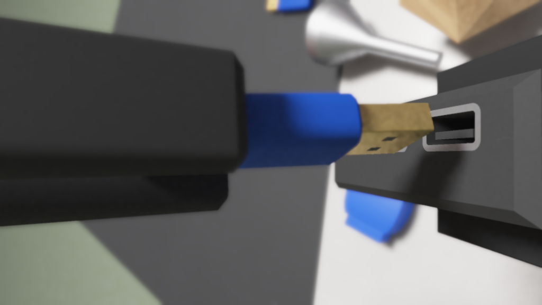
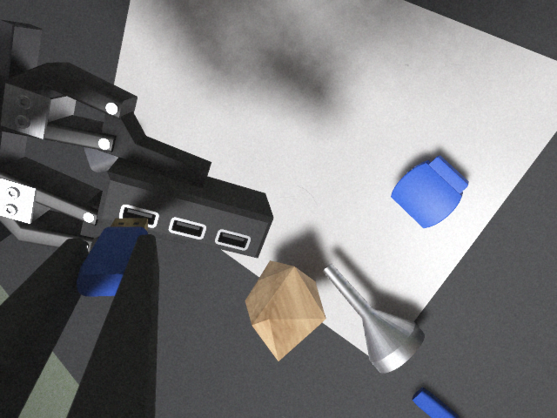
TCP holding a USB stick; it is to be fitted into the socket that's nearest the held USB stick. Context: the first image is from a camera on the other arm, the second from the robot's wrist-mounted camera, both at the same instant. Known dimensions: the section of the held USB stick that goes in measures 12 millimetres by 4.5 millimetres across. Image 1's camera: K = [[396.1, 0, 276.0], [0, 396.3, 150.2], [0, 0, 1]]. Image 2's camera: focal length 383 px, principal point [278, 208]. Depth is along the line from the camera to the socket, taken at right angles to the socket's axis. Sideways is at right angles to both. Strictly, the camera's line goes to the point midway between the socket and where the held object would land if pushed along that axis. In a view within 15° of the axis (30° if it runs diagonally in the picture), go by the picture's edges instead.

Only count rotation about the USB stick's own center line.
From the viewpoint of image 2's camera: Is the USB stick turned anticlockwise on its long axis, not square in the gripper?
no

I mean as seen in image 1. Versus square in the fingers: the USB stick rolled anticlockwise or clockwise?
clockwise

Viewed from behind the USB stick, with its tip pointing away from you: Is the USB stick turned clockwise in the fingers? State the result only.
yes
